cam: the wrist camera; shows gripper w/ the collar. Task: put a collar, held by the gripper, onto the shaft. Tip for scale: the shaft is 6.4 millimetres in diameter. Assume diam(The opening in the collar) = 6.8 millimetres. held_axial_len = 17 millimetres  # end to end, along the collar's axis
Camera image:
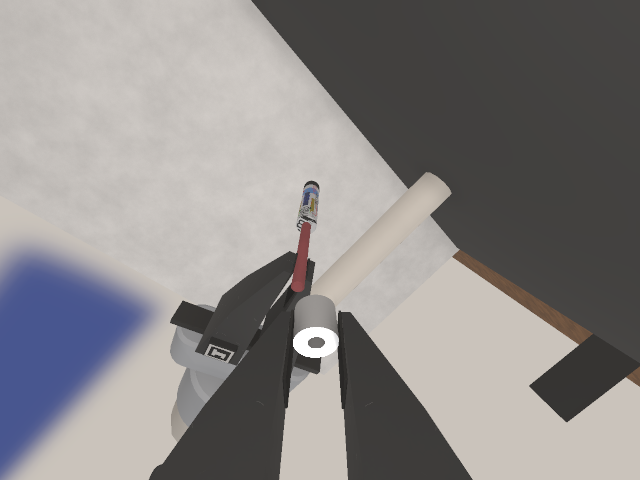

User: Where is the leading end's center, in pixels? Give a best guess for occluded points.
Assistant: x=315, y=309
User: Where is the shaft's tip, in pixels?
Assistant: x=297, y=288
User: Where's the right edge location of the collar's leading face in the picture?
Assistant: x=335, y=310
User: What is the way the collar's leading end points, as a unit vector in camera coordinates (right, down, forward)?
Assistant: [-0.04, -0.50, 0.86]
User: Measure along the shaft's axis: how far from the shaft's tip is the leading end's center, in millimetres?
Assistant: 12.0 mm
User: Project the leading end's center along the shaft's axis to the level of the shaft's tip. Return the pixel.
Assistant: x=316, y=291
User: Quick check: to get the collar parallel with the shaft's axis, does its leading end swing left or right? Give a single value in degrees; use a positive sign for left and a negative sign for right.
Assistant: -4
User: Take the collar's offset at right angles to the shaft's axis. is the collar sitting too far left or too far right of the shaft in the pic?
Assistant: too far right
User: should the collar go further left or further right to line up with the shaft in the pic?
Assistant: further left
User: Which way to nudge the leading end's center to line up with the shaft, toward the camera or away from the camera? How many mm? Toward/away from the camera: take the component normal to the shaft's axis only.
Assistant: 0.7 mm toward
